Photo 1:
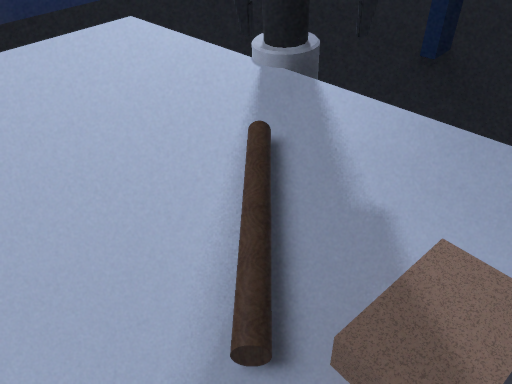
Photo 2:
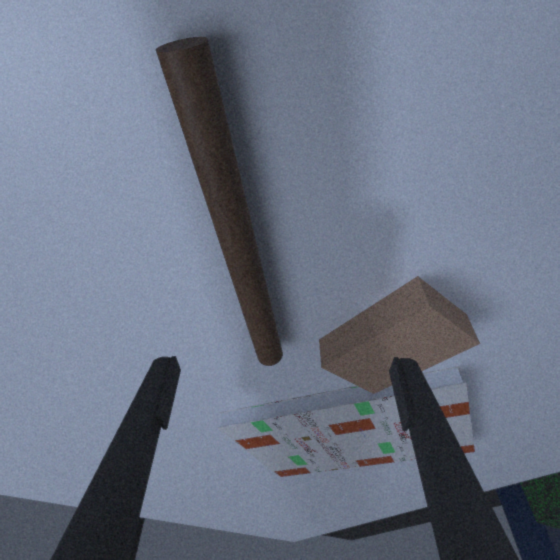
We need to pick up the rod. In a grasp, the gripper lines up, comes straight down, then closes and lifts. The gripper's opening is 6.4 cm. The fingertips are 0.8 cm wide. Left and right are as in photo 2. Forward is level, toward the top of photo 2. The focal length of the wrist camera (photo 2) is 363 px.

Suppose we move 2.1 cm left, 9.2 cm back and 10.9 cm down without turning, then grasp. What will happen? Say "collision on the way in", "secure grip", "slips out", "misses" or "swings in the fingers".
secure grip
